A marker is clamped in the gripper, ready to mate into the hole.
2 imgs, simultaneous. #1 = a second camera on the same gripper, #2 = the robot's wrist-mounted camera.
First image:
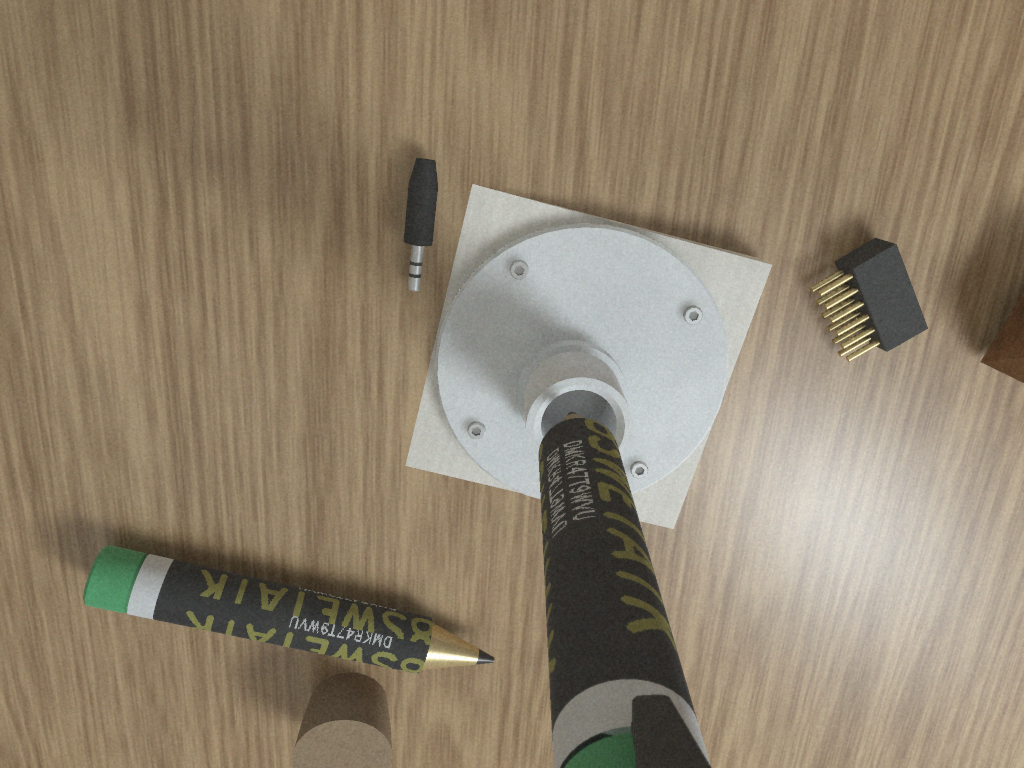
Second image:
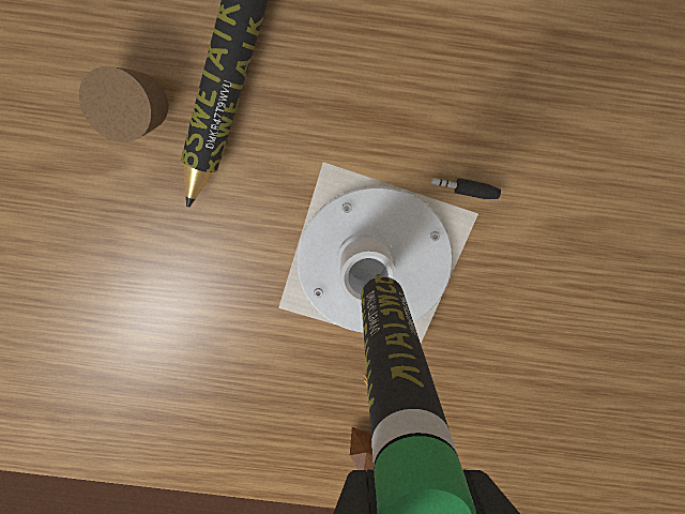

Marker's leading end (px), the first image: [571, 414]
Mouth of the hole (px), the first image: [579, 428]
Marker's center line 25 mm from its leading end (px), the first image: [578, 453]
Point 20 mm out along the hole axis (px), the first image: [586, 458]
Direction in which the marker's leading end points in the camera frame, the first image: [0.01, -0.33, 0.94]
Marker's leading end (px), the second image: [378, 276]
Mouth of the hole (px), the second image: [368, 278]
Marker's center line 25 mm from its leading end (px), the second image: [382, 296]
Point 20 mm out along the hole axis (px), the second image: [371, 294]
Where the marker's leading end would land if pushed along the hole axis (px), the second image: [377, 275]
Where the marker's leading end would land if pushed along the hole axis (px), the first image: [571, 412]
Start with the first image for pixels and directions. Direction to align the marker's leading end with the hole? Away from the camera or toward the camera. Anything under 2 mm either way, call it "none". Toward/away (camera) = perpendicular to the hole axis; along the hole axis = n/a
Away
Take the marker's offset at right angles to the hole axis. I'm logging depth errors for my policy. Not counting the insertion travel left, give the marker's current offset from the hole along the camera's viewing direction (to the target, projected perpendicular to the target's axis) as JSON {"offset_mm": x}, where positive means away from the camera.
{"offset_mm": -5}
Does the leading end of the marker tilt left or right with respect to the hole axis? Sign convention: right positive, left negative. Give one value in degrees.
0.9
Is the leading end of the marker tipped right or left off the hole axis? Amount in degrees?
Right, 0.9°
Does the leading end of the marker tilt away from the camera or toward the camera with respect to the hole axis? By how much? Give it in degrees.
Toward, 0.6°
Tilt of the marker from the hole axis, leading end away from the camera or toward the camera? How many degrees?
Toward, 0.6°
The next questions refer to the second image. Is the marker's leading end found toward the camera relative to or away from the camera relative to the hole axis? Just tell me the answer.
Toward
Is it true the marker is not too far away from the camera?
Yes
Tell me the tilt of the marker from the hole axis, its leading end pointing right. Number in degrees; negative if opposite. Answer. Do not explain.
0.6
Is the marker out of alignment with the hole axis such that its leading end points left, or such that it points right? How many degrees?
Right, 0.6°
